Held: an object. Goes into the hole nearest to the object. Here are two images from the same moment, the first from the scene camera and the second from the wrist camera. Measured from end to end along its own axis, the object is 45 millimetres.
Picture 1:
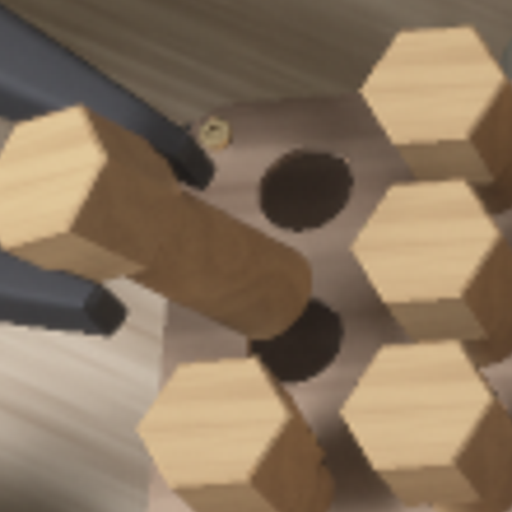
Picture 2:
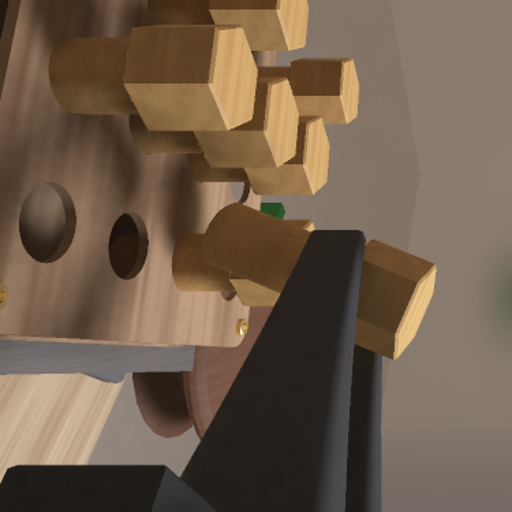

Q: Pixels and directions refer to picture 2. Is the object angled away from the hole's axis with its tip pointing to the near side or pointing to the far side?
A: Far side
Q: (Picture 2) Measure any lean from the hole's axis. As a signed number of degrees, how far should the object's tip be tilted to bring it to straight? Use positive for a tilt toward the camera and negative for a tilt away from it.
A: +4°
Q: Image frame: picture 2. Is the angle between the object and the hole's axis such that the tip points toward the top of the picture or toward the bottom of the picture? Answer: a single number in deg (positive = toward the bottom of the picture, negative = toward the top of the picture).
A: -21
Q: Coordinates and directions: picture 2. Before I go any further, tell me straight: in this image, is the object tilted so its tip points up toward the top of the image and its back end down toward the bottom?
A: Yes
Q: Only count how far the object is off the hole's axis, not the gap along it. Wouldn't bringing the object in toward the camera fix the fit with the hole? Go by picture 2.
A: Yes
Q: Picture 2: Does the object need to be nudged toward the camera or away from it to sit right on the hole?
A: Toward it
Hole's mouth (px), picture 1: (294, 339)
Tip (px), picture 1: (276, 295)
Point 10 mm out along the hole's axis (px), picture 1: (272, 311)
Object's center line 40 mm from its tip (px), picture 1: (67, 189)
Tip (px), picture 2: (221, 231)
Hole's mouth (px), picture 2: (129, 245)
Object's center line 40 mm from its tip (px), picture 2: (395, 303)
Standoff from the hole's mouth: 18.0 mm
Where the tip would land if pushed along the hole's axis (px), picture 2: (135, 231)
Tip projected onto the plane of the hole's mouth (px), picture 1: (316, 345)
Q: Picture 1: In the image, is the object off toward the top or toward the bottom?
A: Bottom
